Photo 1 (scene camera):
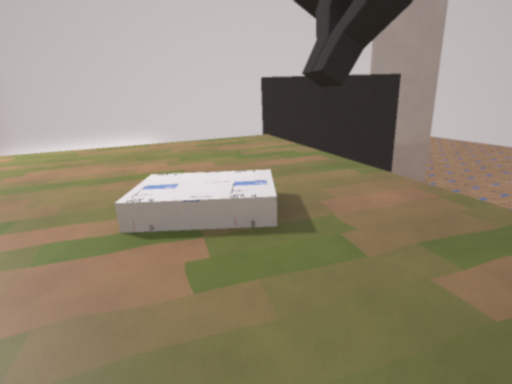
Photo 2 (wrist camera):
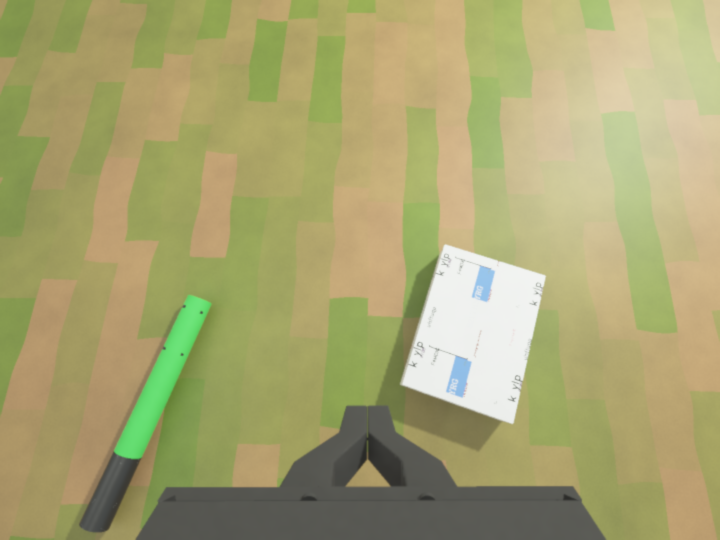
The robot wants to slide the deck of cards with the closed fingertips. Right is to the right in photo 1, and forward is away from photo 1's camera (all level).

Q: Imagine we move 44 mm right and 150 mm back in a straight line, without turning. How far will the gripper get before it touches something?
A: All the way
